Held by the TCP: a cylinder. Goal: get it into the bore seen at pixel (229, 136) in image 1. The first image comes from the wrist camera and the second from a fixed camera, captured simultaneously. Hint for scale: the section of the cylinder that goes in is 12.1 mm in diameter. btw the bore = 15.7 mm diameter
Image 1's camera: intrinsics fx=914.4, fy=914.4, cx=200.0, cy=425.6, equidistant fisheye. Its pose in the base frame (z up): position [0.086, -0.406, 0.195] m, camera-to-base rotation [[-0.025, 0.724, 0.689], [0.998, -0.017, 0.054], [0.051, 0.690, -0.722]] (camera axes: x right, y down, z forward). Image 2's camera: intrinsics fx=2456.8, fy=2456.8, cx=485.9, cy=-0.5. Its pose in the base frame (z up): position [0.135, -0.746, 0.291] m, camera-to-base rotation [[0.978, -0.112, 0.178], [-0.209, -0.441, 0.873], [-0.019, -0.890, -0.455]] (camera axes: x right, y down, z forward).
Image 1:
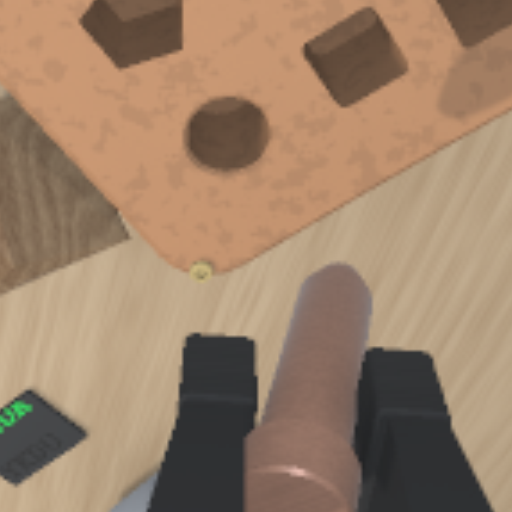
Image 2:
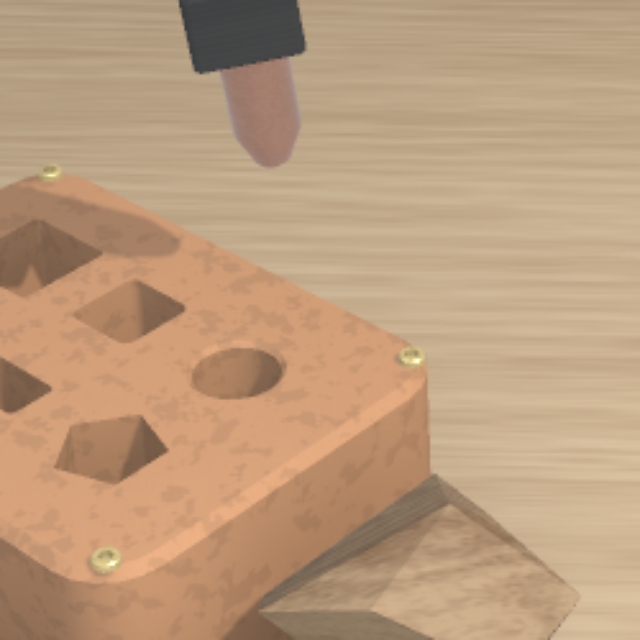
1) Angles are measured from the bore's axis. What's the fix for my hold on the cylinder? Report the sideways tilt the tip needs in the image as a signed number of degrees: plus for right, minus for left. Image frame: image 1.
-13°
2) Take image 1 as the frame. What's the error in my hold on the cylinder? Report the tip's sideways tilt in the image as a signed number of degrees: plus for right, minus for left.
13°
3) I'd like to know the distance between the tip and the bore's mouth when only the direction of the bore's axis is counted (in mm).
33.2
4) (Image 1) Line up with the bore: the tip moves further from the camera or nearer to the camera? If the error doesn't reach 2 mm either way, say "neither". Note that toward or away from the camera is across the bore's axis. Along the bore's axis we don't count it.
nearer
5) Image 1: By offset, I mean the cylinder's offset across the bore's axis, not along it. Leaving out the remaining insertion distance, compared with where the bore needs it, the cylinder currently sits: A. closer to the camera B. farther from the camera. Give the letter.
B
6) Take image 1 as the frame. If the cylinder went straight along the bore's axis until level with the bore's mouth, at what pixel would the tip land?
(310, 185)
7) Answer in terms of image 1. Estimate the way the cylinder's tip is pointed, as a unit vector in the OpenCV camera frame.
[0.23, -0.58, 0.78]
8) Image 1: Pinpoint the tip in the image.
(339, 281)
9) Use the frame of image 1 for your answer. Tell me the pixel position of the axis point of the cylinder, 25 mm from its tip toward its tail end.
(322, 359)
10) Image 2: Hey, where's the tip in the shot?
(272, 152)
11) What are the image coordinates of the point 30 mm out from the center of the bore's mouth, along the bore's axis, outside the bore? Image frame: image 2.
(224, 223)
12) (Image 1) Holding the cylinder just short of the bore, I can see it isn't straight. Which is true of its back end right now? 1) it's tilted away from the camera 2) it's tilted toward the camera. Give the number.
2
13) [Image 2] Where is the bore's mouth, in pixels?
(236, 369)
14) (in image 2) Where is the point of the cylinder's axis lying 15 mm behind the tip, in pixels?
(260, 93)
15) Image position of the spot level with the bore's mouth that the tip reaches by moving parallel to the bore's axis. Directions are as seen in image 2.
(283, 309)
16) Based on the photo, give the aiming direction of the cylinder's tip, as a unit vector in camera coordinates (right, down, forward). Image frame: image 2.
[0.07, 0.71, 0.70]
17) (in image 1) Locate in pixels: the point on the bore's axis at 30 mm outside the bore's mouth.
(243, 217)
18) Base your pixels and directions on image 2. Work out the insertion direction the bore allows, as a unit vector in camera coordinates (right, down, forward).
[0.02, 0.89, 0.46]
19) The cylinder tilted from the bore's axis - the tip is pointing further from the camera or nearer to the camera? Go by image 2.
further
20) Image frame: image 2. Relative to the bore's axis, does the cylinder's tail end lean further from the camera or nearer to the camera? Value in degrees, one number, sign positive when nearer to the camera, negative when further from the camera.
+17
